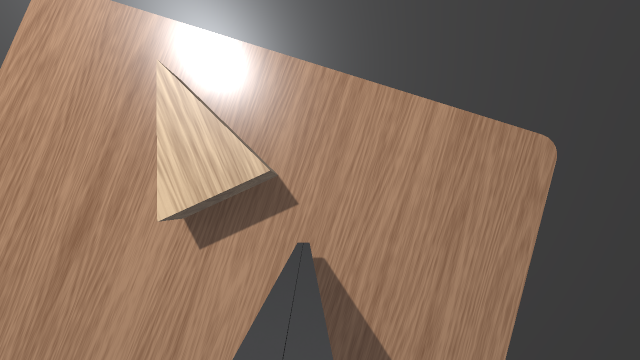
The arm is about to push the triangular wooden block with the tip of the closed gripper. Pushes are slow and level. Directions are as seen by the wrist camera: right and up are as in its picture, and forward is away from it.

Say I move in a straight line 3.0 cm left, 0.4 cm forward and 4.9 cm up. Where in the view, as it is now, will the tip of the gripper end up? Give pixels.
[251, 165]

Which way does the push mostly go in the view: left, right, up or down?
up

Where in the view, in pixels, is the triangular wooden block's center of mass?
[205, 153]

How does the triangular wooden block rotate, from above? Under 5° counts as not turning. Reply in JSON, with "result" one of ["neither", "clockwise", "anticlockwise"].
{"result": "anticlockwise"}

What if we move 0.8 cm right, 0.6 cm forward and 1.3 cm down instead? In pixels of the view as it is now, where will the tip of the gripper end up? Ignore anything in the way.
[318, 274]

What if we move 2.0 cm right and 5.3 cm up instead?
[340, 158]

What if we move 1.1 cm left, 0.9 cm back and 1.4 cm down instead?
[281, 287]

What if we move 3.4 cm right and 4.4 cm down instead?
[366, 335]
